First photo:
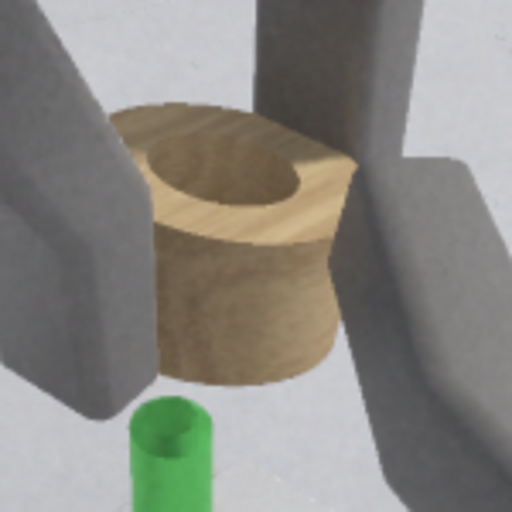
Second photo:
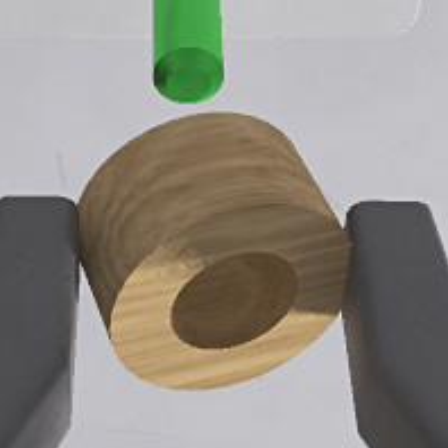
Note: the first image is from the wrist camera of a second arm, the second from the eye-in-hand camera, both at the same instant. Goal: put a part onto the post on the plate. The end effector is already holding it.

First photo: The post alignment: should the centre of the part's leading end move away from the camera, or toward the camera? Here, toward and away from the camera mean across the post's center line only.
away
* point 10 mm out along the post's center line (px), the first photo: (169, 346)
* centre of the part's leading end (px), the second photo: (188, 207)
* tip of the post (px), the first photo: (170, 416)
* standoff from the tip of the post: 17.2 mm

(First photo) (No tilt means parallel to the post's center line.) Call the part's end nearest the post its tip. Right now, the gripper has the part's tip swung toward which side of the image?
Left

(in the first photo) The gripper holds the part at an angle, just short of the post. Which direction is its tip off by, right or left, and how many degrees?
Left, 10 degrees
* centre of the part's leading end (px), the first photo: (193, 307)
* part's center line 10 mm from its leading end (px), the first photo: (213, 212)

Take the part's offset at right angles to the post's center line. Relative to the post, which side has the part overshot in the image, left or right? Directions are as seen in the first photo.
Right

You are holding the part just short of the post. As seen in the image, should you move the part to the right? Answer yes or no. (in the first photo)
No
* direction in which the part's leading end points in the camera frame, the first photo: [-0.08, 0.87, 0.49]
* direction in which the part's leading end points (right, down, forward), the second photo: [-0.29, -0.66, 0.69]
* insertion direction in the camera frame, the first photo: [0.13, 0.74, 0.66]
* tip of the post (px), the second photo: (188, 84)
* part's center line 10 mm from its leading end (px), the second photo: (220, 271)
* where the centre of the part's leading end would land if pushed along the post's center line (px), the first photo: (193, 431)
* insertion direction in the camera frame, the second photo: [0.01, -0.70, 0.72]
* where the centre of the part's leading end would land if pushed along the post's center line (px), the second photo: (186, 104)

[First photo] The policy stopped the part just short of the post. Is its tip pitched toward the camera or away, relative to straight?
Its tip is pitched toward the camera.

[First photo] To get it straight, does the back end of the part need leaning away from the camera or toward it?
Toward the camera
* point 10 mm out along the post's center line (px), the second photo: (189, 141)
